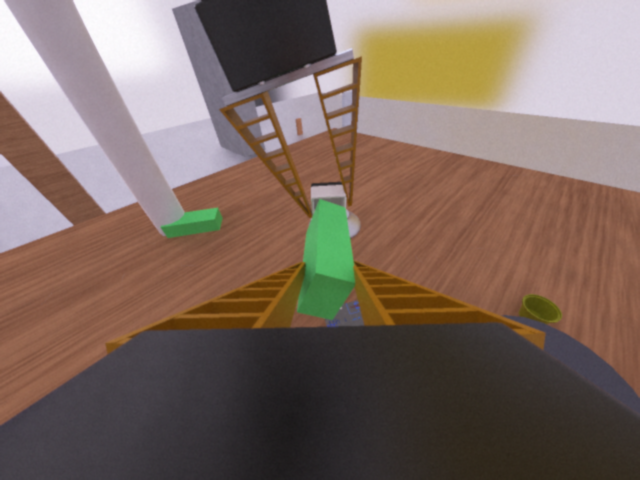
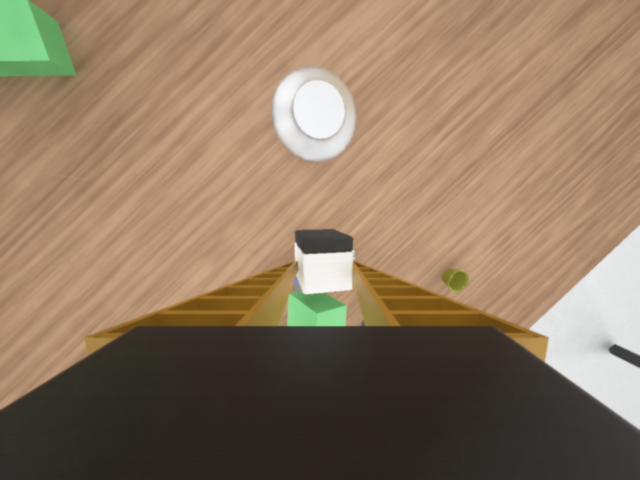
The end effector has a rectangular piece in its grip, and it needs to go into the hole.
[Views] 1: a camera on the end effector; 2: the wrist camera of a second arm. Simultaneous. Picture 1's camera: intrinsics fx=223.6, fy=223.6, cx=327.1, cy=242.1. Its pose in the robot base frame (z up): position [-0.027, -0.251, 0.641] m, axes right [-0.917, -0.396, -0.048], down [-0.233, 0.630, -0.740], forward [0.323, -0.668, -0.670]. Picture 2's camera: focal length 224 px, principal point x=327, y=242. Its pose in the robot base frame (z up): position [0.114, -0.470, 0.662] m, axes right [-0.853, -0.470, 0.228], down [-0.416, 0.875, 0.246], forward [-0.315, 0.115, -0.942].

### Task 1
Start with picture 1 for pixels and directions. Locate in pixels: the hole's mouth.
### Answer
x=329, y=218

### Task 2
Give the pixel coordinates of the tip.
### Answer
x=325, y=220

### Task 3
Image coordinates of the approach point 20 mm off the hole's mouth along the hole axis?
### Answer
x=330, y=228

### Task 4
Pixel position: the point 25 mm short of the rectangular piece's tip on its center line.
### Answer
x=325, y=235

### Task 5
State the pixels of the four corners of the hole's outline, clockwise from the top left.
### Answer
x=313, y=199, x=343, y=197, x=343, y=234, x=316, y=236

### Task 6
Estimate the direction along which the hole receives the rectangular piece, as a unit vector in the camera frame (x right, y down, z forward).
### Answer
[-0.07, -0.60, 0.80]

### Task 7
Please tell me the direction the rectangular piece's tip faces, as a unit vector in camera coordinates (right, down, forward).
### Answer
[-0.01, -0.61, 0.80]

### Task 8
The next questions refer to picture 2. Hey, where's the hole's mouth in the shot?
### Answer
x=321, y=280

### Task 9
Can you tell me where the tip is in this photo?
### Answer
x=316, y=298

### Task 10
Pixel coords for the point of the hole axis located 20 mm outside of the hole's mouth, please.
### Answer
x=321, y=304

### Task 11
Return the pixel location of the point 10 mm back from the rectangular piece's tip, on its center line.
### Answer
x=315, y=311

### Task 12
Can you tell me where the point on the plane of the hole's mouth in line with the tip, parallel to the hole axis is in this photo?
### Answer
x=316, y=282

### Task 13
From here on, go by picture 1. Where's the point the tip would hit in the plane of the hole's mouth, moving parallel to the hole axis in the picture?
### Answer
x=324, y=214

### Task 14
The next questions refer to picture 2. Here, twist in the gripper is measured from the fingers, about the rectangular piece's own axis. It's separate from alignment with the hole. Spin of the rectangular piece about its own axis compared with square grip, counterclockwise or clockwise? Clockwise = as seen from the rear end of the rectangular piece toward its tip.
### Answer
Clockwise

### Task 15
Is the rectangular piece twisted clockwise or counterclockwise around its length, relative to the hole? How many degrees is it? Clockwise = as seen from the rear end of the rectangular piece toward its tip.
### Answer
22° clockwise

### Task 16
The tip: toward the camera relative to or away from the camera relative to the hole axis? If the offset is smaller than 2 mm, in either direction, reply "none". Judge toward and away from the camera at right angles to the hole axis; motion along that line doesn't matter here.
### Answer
Toward

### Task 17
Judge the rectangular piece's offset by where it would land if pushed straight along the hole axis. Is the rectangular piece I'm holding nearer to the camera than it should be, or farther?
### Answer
It's nearer than it should be.

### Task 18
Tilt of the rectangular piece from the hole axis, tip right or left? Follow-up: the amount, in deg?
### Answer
4° right

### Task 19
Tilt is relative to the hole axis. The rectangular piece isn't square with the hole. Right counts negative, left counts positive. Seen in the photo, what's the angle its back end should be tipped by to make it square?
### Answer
-4°
